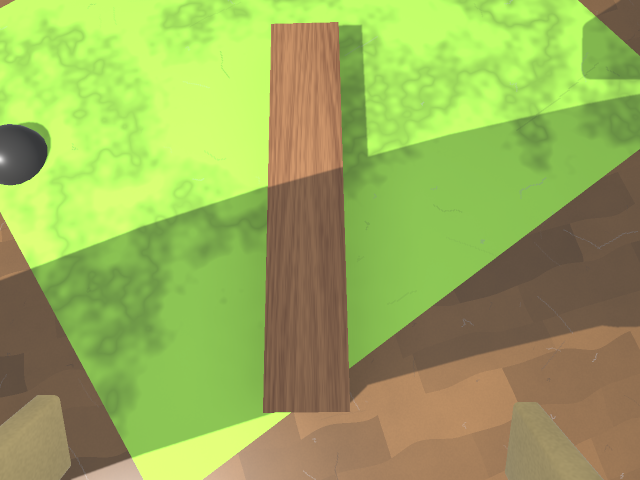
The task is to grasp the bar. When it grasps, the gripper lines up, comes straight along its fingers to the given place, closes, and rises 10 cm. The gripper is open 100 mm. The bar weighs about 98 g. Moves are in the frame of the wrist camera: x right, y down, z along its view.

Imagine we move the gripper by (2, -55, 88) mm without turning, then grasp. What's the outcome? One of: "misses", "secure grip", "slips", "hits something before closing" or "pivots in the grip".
misses

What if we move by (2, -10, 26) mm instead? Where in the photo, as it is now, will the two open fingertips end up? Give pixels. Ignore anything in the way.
(128, 356) and (476, 360)

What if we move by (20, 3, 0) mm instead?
(155, 447) and (600, 454)

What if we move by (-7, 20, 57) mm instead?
(139, 415) and (417, 419)

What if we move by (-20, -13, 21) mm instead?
(39, 351) and (400, 355)

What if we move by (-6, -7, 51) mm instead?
(136, 346) and (425, 349)
